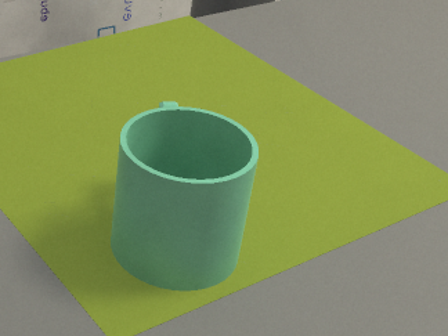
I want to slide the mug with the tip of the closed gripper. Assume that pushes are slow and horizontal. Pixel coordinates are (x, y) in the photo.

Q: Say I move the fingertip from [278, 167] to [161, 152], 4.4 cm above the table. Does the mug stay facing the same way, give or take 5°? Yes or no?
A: No
